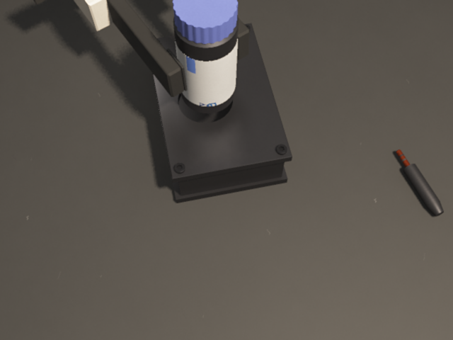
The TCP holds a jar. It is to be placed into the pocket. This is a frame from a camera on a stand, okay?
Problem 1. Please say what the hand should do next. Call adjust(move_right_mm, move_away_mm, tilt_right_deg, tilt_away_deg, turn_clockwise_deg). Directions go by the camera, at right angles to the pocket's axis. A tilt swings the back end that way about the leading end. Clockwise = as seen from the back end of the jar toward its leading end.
adjust(-1.9, -0.5, 0, 3, 0)
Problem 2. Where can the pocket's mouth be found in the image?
(205, 99)
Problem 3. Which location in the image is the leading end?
(208, 91)
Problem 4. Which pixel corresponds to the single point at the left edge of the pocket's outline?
(177, 101)
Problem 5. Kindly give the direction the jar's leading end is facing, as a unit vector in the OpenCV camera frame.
[-0.01, 0.42, 0.91]
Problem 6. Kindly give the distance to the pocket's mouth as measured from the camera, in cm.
36.0 cm
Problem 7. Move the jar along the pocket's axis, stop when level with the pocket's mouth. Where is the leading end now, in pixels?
(208, 99)
